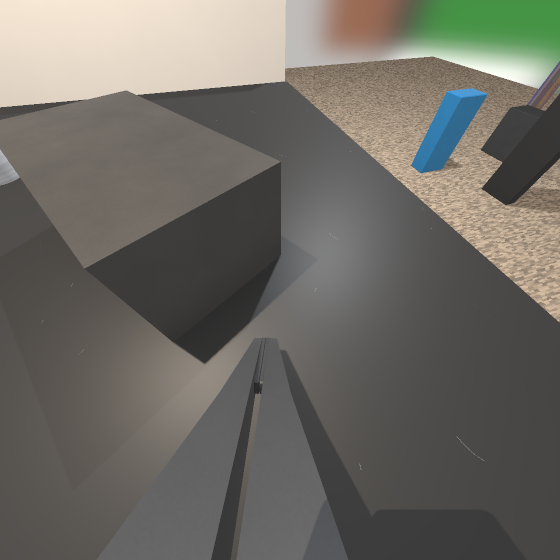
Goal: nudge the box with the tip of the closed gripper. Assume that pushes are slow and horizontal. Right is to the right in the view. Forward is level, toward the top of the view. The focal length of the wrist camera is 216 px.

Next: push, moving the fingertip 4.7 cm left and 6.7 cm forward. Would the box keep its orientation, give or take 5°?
Yes.

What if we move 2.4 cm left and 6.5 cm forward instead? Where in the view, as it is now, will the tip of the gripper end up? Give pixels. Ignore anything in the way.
[238, 262]

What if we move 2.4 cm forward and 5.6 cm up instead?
[261, 251]

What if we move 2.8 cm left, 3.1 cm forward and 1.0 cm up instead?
[225, 291]
